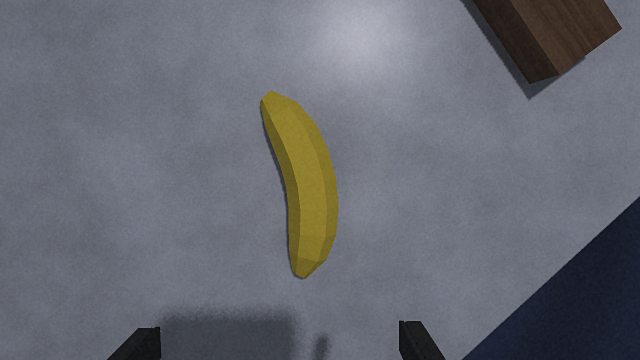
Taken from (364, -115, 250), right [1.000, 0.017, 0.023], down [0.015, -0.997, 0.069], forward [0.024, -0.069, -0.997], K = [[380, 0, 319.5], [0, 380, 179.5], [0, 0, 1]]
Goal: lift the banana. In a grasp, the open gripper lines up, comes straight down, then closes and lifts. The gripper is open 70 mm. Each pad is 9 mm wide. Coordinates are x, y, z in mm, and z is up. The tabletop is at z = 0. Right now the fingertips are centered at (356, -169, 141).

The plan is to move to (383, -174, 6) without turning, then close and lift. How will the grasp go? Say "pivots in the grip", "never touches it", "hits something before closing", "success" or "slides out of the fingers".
success

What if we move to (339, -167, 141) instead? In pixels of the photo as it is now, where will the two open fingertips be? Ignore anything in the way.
(101, 334) and (341, 327)

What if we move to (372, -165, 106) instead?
(239, 286) and (419, 282)

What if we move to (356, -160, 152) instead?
(144, 327) and (409, 320)
